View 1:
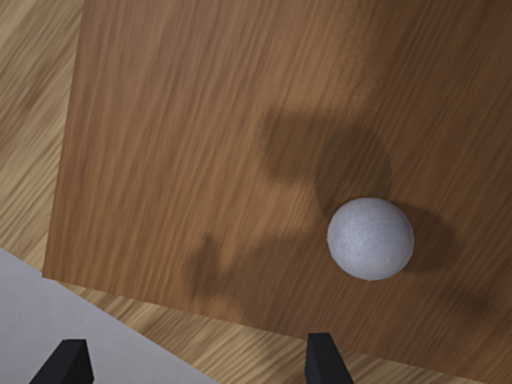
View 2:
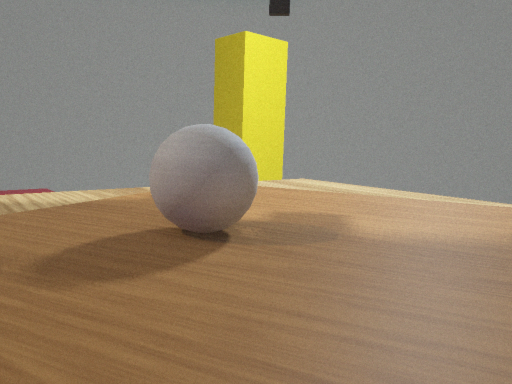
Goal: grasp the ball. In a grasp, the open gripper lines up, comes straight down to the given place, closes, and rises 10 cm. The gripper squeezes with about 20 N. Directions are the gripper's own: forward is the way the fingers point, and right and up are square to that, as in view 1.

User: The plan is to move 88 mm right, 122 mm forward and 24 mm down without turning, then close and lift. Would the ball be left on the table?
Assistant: No.

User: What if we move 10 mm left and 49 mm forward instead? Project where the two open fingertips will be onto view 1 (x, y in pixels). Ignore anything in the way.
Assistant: (115, 257) and (258, 255)

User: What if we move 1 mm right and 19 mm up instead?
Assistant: (82, 298) and (316, 294)

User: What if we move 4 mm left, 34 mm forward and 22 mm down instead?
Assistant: (124, 330) and (274, 326)

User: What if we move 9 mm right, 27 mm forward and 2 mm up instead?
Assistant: (150, 285) and (317, 282)
